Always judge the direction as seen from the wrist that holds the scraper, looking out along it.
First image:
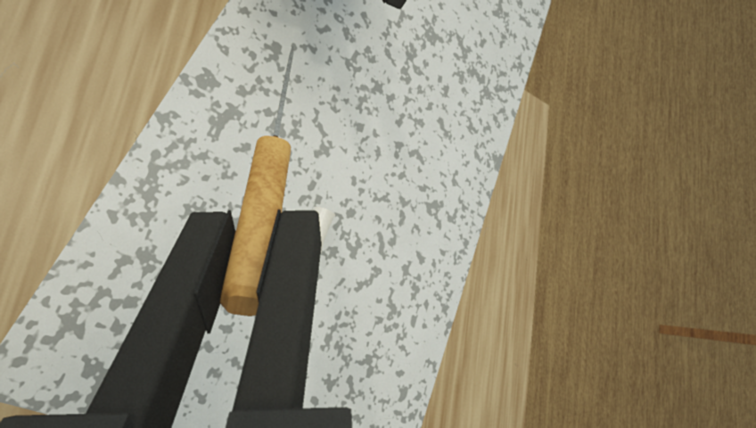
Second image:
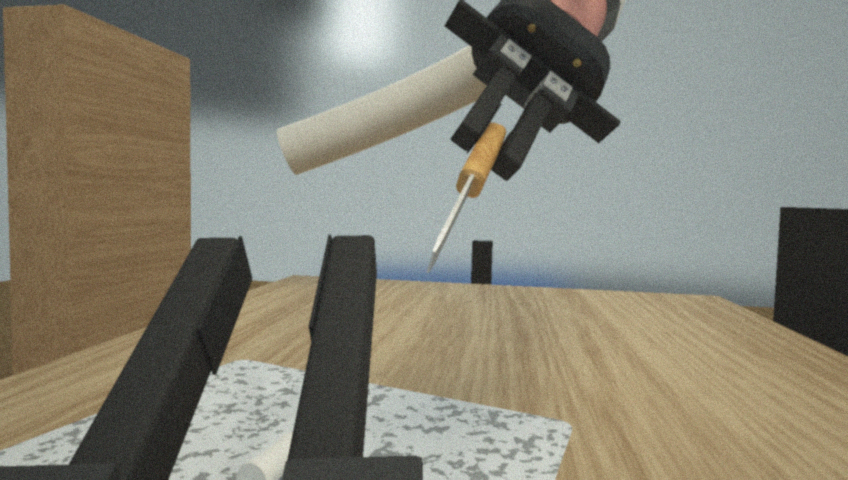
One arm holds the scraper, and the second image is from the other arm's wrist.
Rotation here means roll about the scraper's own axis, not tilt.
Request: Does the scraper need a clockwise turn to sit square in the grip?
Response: no

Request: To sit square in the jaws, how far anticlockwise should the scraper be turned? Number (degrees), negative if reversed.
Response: +19
